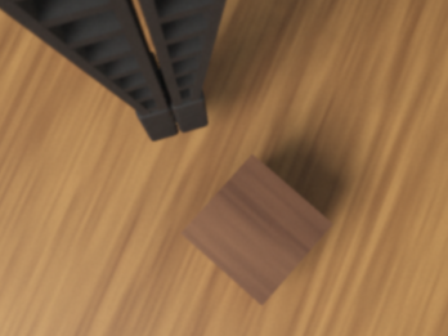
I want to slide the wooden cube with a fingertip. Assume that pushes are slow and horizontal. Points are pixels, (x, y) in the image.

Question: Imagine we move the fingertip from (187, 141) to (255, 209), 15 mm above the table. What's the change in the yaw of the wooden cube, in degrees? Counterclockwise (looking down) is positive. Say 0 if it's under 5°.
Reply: -33
